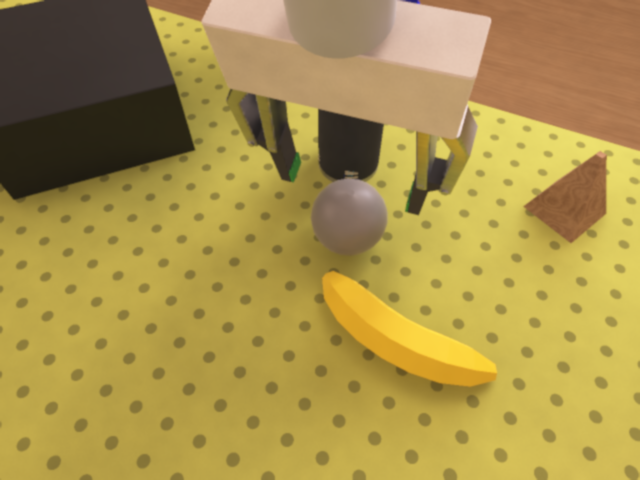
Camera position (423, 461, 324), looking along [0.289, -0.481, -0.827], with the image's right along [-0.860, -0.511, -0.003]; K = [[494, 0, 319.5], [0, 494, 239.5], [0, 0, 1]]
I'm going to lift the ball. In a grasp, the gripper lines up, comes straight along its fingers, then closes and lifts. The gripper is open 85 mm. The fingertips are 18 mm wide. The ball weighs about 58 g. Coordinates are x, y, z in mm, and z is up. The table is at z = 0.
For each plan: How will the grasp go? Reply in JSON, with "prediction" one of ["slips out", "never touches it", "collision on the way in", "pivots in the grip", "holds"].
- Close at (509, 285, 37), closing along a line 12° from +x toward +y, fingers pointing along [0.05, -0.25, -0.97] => {"prediction": "slips out"}
